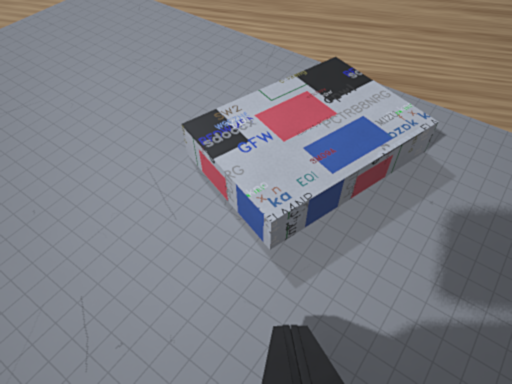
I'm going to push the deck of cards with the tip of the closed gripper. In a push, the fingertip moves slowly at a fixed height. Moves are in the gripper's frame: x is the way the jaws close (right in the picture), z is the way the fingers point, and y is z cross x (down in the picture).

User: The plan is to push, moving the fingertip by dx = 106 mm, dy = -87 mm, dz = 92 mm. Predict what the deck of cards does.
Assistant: It slides along with almost no turn.

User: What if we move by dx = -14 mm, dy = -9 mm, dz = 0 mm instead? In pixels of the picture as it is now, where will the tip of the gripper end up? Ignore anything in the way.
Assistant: (241, 307)

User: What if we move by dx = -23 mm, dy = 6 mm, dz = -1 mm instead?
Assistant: (214, 354)
